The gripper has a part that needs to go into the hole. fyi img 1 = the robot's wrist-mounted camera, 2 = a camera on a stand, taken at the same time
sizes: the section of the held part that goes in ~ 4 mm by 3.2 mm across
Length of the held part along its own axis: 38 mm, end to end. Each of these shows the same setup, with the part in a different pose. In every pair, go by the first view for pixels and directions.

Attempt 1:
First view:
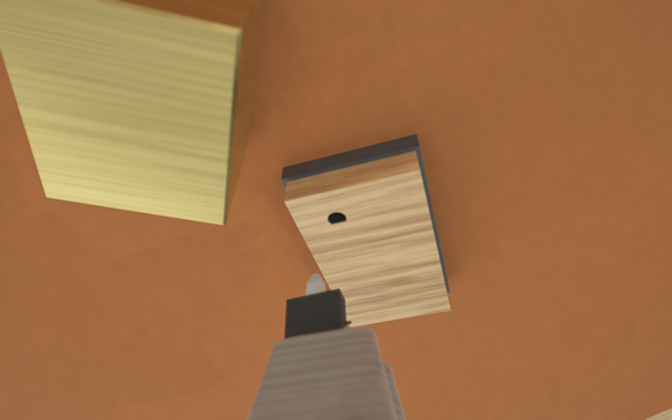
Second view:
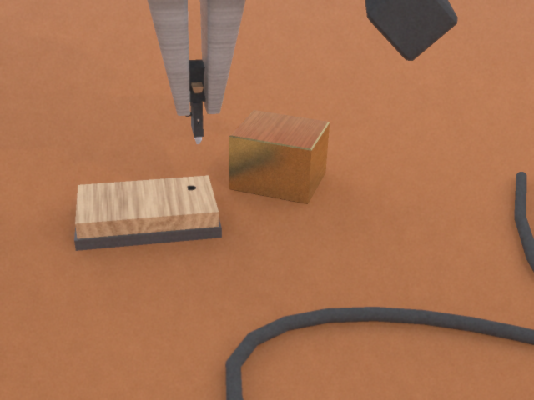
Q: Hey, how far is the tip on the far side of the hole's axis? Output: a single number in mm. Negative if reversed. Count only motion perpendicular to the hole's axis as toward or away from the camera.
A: -3
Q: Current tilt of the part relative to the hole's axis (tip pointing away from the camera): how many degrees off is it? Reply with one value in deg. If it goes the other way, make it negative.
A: 0

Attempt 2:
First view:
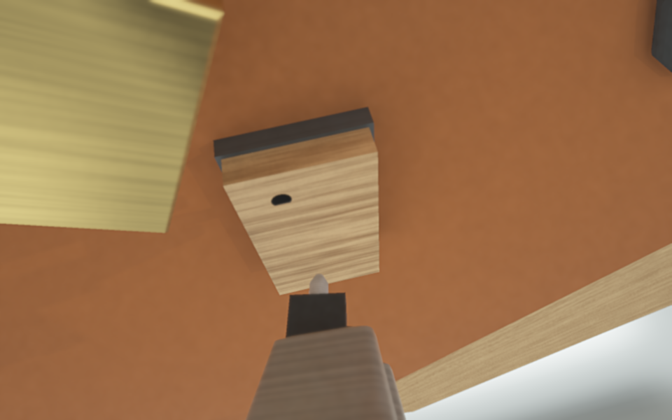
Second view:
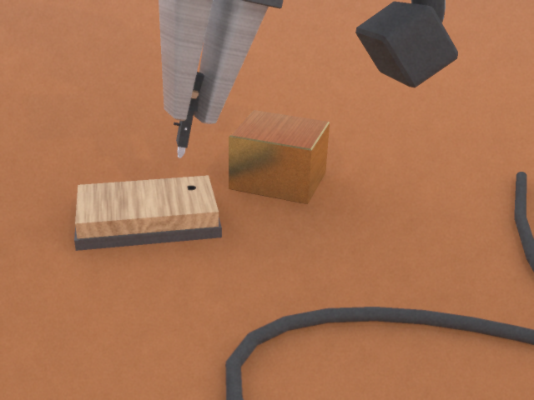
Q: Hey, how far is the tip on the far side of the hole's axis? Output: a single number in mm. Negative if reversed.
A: 5
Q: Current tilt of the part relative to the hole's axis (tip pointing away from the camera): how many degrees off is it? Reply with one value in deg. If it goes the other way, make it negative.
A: 13

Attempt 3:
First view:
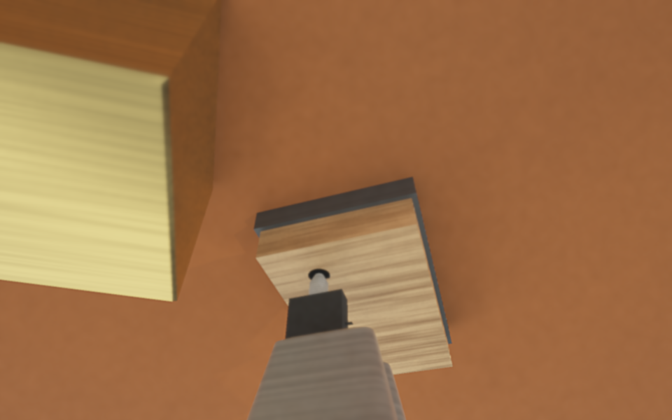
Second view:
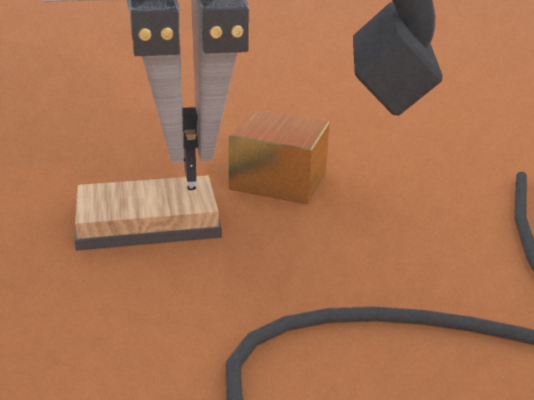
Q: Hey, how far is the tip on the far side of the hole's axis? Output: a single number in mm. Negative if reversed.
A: 0
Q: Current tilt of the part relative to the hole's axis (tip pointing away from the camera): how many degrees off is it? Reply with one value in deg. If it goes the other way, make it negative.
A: 0

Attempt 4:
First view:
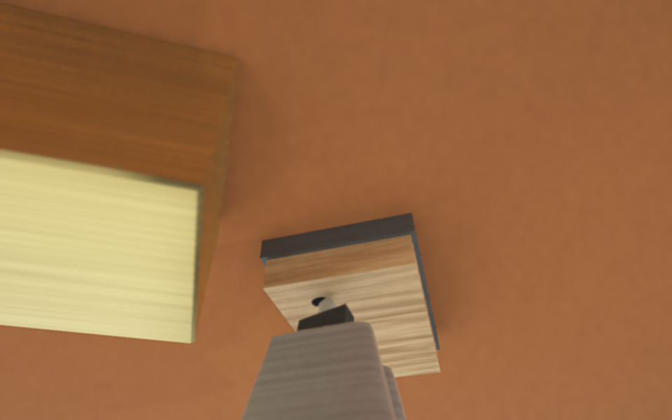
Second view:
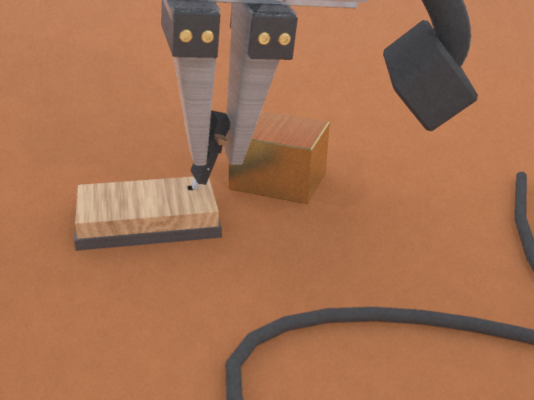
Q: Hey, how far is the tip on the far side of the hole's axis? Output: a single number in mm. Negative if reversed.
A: -2
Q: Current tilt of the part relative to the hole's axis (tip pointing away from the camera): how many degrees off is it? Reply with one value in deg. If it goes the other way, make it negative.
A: 20

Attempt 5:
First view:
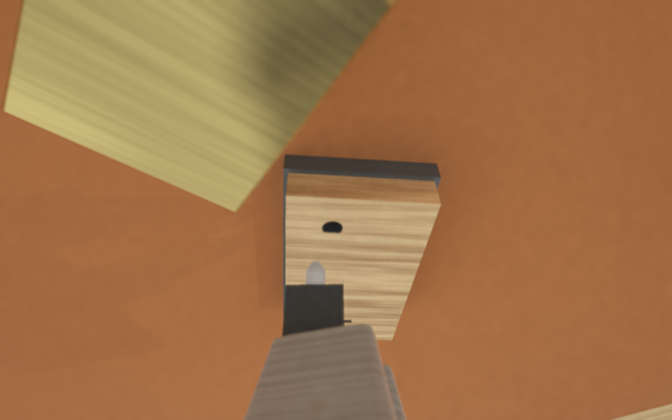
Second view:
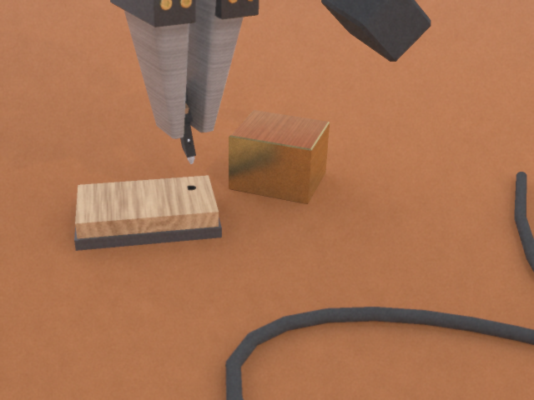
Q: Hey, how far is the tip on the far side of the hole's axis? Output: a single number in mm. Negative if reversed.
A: -1
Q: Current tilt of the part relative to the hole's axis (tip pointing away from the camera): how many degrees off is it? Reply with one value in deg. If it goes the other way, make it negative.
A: -8
